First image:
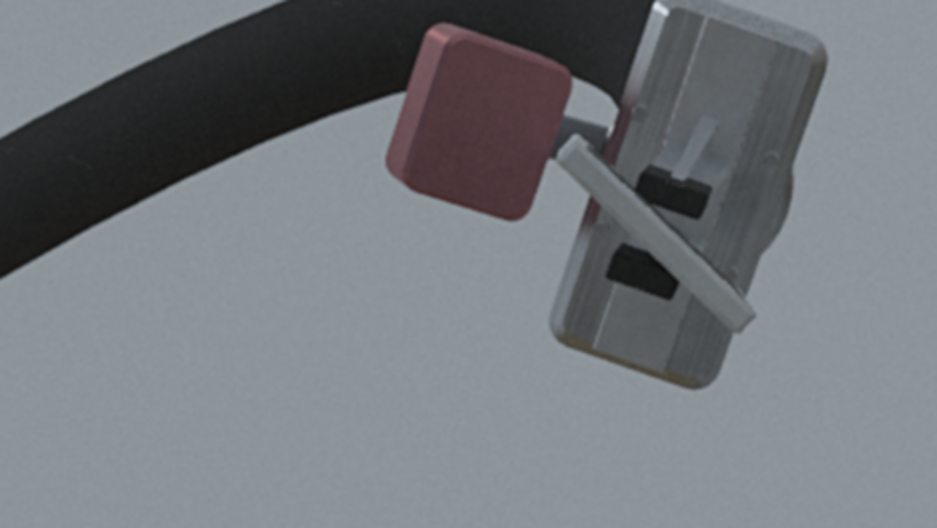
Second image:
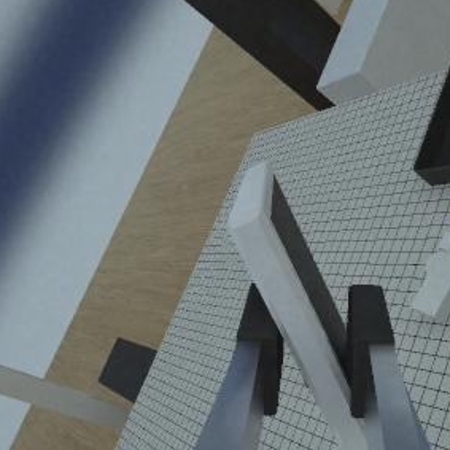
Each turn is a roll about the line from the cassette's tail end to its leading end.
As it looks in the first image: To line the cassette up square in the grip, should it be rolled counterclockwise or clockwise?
Counterclockwise
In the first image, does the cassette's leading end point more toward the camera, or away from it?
Toward
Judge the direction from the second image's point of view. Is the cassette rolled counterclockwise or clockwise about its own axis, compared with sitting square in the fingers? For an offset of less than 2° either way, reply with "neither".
Counterclockwise
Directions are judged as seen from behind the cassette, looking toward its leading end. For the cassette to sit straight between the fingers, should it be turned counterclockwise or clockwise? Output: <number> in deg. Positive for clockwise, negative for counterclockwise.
25
